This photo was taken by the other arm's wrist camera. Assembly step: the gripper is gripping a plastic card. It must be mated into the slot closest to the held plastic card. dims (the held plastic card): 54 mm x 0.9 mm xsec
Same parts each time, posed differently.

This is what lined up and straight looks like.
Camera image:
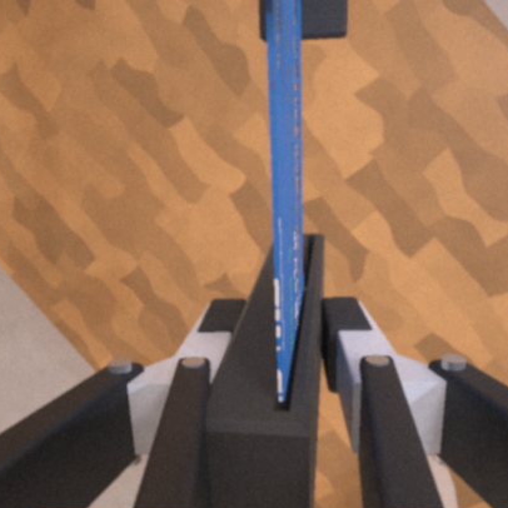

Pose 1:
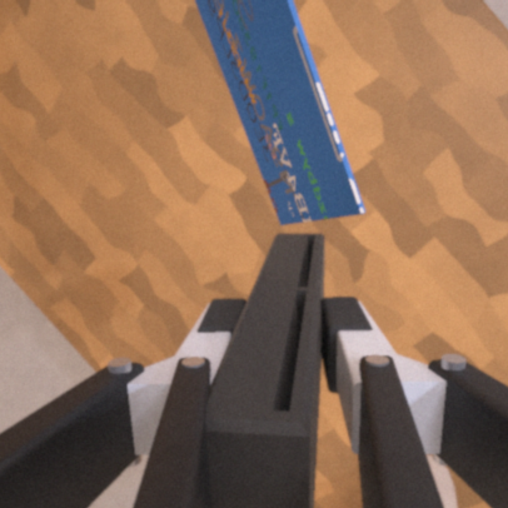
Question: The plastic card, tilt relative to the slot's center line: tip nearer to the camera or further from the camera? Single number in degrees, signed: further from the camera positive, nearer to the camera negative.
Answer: -9.1
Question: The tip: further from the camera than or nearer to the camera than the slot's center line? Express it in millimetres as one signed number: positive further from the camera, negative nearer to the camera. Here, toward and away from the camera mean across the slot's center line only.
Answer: 10.9
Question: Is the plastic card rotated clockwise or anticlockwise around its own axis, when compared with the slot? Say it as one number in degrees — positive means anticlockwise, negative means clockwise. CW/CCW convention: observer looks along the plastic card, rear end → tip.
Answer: 23.8
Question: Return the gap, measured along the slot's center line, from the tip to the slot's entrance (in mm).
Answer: 23.6

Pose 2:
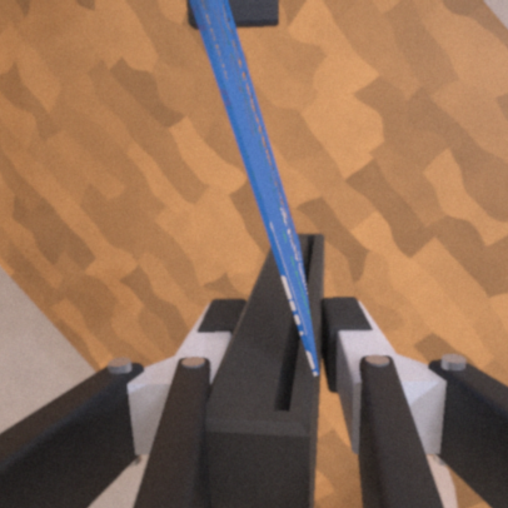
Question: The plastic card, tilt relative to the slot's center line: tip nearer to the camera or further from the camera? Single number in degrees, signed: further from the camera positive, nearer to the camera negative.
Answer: 11.5
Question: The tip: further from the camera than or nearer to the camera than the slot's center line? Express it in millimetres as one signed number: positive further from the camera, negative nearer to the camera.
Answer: 7.1
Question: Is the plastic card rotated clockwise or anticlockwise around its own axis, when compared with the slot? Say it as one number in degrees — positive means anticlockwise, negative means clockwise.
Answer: 6.3
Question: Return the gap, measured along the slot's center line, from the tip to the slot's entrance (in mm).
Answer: 6.6

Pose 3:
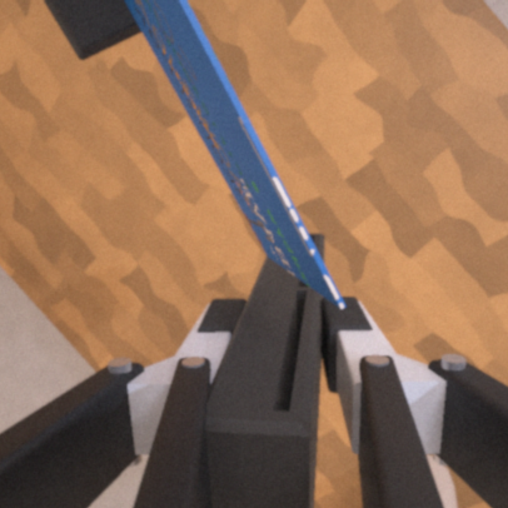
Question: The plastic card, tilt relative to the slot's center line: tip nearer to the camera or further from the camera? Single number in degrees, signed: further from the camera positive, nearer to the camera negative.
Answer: -0.7
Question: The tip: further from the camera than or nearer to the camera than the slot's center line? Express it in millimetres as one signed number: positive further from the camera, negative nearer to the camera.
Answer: -2.4
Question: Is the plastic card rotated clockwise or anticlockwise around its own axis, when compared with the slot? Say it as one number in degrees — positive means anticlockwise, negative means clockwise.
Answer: 21.8
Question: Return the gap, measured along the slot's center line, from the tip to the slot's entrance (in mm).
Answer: 15.2

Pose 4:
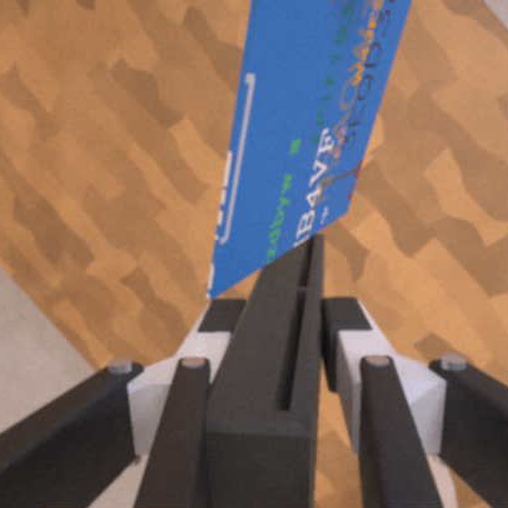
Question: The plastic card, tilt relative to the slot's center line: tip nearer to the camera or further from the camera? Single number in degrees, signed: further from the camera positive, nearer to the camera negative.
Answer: 9.8
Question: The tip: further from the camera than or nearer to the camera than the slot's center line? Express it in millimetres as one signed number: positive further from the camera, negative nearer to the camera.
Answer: -6.5
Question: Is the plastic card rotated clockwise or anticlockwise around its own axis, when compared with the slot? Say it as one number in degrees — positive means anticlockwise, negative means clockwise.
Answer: -22.8
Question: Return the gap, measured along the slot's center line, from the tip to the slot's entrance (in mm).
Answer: 22.7

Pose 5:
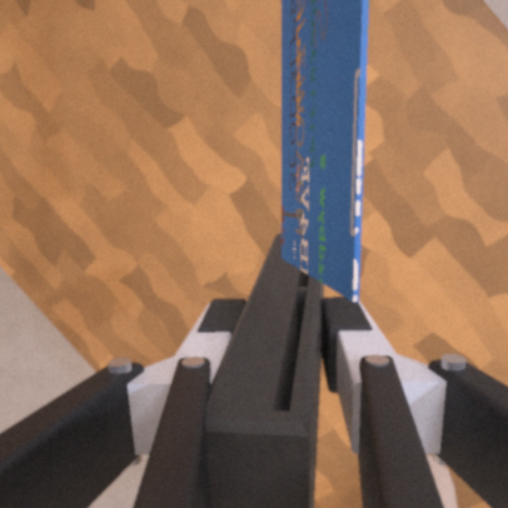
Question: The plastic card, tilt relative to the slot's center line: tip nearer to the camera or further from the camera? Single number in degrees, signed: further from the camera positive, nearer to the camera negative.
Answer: -10.9
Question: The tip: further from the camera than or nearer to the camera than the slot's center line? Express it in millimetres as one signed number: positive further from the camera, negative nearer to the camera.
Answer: -5.7
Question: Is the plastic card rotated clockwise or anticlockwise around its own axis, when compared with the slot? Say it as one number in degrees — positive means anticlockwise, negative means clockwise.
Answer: 17.1
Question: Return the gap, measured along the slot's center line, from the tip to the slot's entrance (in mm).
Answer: 16.6

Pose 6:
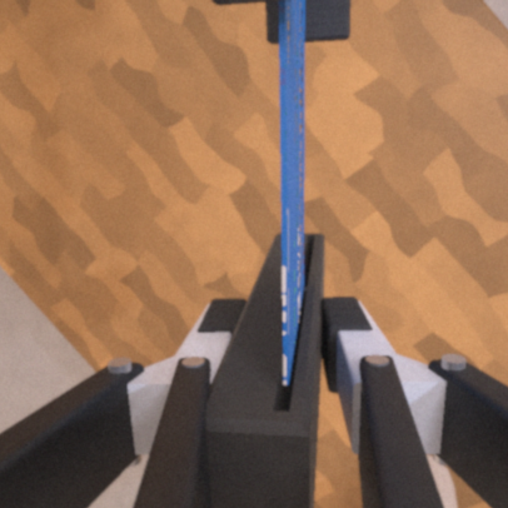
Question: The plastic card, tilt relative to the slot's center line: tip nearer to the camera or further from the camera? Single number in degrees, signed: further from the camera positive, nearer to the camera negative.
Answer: -1.5
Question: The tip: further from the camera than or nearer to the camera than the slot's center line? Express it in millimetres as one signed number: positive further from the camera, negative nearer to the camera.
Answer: 4.4
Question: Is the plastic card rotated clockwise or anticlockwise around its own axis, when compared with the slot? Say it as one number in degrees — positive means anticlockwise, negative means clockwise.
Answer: 0.5
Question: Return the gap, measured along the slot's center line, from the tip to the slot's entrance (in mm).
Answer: 0.9
